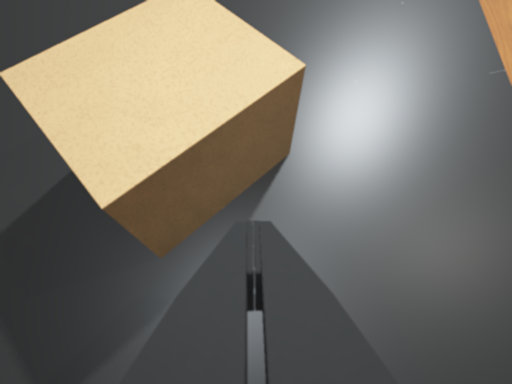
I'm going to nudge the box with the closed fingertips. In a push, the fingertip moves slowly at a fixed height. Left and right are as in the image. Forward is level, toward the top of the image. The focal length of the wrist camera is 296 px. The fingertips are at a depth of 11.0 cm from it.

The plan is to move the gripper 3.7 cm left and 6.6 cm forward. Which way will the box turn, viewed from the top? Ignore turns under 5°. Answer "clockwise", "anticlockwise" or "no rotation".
no rotation
